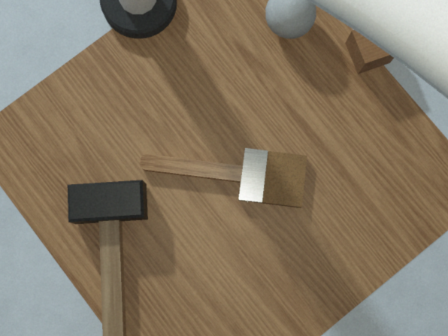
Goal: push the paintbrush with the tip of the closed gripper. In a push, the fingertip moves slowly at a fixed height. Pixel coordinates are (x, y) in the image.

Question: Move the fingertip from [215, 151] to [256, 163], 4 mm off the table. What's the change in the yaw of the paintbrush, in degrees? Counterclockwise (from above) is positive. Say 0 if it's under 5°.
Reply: -7
